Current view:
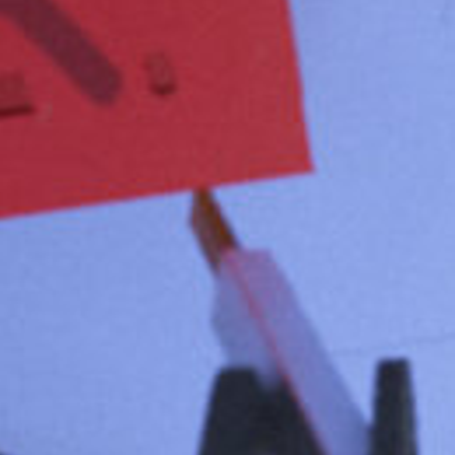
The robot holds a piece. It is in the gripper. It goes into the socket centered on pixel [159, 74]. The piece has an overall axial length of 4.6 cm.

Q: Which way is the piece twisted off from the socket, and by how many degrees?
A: Clockwise, 19.2°

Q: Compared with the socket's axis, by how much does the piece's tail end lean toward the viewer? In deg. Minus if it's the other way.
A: 8.3

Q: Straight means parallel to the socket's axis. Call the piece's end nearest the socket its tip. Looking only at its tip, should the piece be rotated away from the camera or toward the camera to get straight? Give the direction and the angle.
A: Toward the camera, 8.3°

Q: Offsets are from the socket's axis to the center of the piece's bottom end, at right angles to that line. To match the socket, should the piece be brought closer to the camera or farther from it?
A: Closer

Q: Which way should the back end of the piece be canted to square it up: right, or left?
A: It should be canted left.

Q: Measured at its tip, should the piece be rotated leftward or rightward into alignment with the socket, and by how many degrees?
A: Rightward, 12.2°

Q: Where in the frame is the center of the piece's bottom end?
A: (200, 208)

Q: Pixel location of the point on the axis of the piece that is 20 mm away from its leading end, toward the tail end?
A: (254, 315)

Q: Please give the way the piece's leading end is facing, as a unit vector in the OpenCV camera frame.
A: [-0.40, -0.43, 0.81]

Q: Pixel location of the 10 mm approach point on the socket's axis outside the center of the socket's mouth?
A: (157, 128)

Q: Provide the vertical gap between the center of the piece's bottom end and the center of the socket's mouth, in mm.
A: 11 mm
